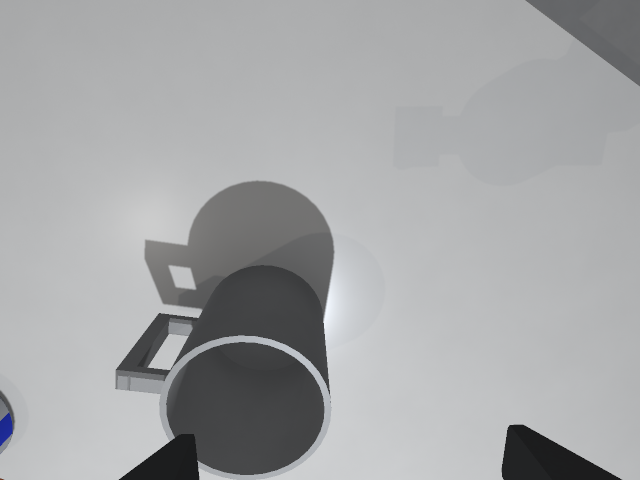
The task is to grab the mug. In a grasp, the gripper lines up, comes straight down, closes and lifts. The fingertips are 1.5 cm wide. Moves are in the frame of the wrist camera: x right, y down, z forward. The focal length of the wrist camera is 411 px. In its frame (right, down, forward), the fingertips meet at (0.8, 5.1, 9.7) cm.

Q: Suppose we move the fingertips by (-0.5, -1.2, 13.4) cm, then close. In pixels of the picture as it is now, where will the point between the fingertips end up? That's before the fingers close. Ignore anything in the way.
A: (324, 308)

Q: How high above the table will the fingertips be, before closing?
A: 6.7 cm

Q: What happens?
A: A finger hits the mug on the way in.
